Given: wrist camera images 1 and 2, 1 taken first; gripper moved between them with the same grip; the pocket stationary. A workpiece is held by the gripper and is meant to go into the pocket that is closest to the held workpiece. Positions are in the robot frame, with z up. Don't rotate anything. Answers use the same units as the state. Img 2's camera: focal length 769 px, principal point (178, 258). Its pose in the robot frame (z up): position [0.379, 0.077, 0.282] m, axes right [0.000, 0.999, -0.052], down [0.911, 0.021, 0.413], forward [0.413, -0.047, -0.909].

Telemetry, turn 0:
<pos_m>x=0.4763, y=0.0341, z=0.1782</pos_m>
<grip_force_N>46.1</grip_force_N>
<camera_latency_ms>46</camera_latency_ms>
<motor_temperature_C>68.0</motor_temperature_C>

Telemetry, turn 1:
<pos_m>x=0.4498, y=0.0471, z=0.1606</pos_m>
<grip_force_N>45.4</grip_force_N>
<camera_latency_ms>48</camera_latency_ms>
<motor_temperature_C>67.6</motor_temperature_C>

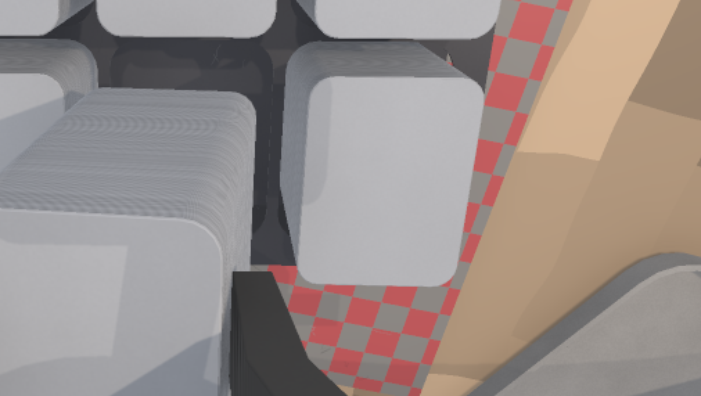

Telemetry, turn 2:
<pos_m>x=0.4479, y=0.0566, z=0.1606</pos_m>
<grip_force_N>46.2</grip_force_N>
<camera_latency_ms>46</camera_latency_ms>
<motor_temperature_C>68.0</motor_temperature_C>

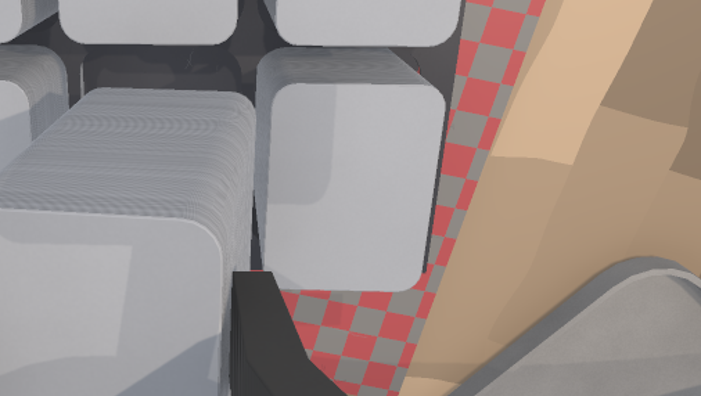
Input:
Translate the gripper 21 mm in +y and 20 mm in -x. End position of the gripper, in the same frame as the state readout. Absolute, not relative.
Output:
x=0.4279, y=0.0776, z=0.1606
